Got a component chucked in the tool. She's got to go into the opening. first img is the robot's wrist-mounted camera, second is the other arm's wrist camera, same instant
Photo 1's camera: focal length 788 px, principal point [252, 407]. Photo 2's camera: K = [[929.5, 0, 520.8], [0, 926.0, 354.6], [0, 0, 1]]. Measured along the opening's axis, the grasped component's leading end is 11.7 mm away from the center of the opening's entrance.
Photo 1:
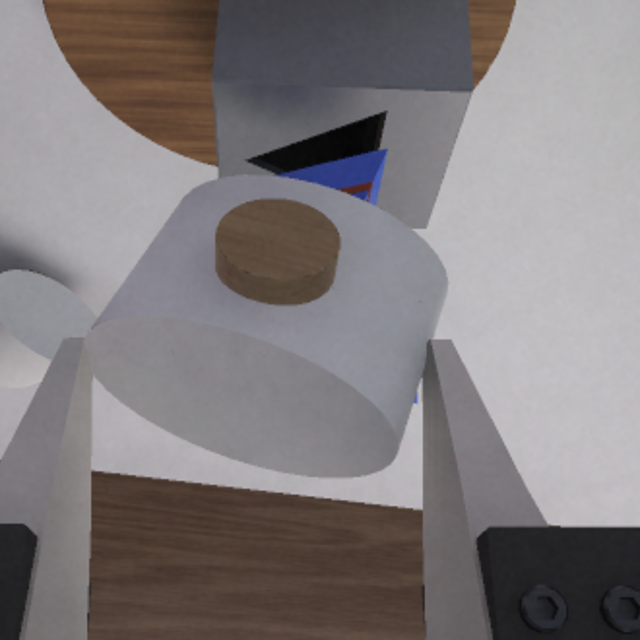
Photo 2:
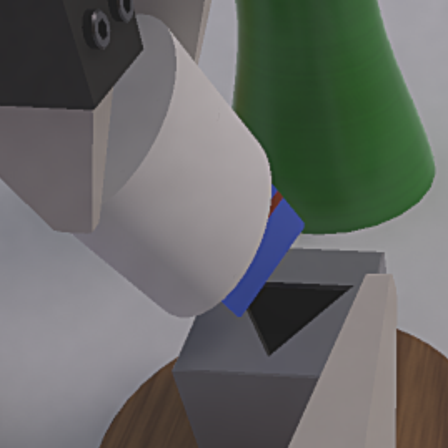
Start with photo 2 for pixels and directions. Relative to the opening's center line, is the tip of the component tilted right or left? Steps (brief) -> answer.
Tip at [250, 262]
30 mm back along its center line: [164, 173]
If it were straight, that would be at [221, 137]
The difference has a component of 62.4 px left
At about 5.69 px/mm, that's 62.4 / 5.69 = 11.0 mm
Its rear end leans asin(11.0 / 30) = 22° that way, so its tip points right
Final answer: Right
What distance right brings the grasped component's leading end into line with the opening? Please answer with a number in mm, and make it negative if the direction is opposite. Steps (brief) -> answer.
Tip at [250, 262], opening at [285, 306]
Gap along the axis ≈ 11.7 mm
Pushed straight in, it lands at [260, 304]
Its miss has a component of 23.7 px left
Scale that way ≈ 4.74 px/mm
Offset = 23.7 / 4.74 = 5.0 mm
Final answer: +5.0
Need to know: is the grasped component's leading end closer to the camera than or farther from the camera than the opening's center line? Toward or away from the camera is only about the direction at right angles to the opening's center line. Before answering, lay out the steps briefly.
Photo 2: tip at [250, 262], opening at [285, 306]
Photo 1: tip at [335, 198], opening at [331, 164]
Let g be the gap along the axis, d the offset away from photo 2's camera, and s the offset to the right in photo 2
s ≈ -5.0 mm
In photo 2 it looks 10.4 mm out along the axis: 0.76 g + 0.65 d + 0.01 s = 10.4
In photo 1 it looks 0.8 mm across the axis (right is positive): 0.96 d + 0.29 s = 0.8
Solving: g = 11.7 mm, d = 2.3 mm
Final answer: Farther
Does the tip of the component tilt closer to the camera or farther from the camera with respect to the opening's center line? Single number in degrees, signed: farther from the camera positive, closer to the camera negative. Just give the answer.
+11
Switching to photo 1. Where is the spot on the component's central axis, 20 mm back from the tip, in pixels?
[298, 273]
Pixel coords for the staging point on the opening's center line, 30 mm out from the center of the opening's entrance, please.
[328, 311]
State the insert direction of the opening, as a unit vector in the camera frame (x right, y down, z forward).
[0.05, -0.92, 0.38]
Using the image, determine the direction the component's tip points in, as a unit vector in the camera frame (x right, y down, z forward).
[0.35, -0.72, 0.60]
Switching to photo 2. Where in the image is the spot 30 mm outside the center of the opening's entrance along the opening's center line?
[261, 191]
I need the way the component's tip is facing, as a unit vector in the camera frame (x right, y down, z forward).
[0.27, 0.45, 0.85]
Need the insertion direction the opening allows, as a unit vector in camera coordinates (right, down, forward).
[-0.02, 0.71, 0.71]
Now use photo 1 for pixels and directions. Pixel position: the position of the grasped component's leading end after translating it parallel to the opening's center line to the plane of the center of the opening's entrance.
[336, 142]
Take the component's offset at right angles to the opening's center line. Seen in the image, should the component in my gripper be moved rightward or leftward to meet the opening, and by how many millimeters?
Leftward, 0.8 mm
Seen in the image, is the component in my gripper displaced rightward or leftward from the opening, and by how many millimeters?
Rightward, 0.8 mm
